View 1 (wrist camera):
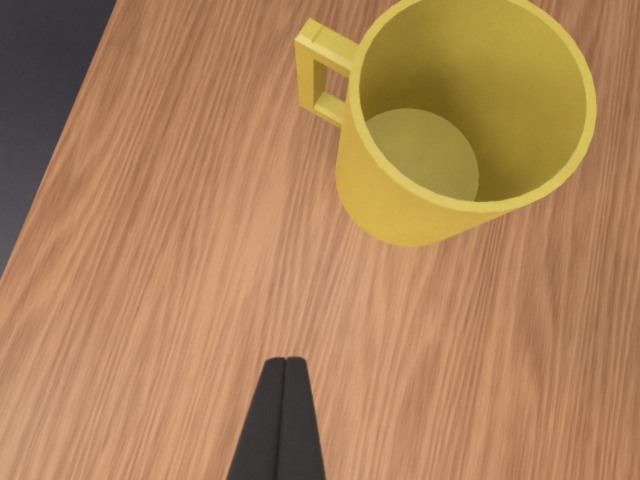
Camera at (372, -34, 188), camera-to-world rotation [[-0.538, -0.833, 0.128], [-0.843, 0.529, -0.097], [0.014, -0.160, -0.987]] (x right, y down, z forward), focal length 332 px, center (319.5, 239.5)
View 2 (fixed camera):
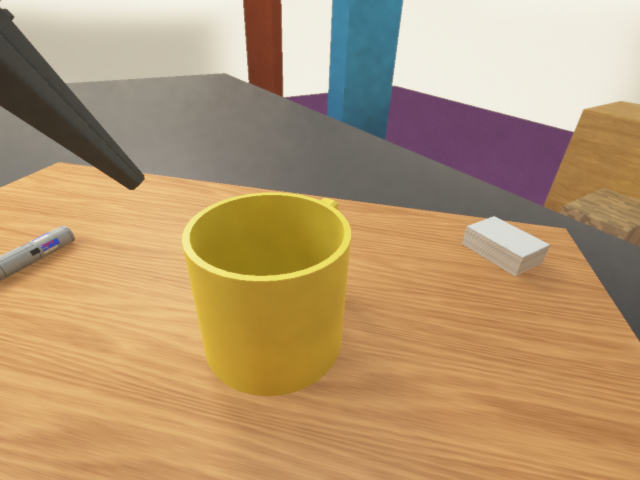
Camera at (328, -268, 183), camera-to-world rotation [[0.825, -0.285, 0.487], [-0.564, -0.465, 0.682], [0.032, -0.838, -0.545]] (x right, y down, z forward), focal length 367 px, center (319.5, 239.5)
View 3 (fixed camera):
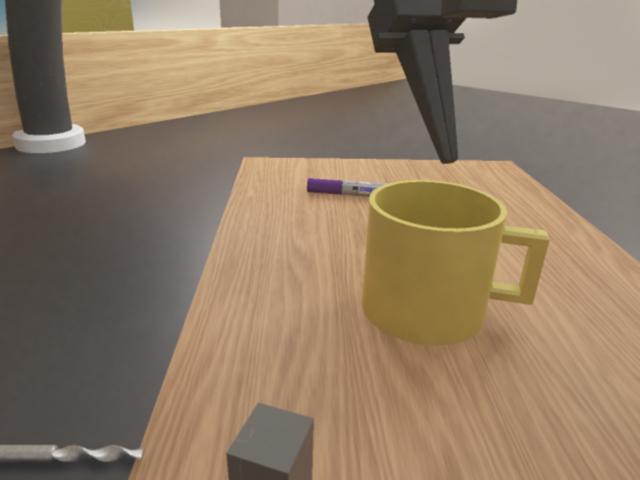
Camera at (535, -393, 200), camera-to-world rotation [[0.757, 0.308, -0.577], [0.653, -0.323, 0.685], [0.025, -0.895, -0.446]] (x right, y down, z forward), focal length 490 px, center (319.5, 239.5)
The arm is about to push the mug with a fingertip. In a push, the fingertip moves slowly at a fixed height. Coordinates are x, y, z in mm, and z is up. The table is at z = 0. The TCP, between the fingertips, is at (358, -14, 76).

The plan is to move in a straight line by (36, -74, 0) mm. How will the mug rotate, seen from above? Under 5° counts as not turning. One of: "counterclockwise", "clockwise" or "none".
none

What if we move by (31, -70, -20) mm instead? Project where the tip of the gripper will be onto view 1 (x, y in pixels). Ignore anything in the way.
(395, 191)

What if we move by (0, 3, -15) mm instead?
(283, 360)

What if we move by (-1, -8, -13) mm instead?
(309, 347)

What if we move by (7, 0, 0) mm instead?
(274, 344)
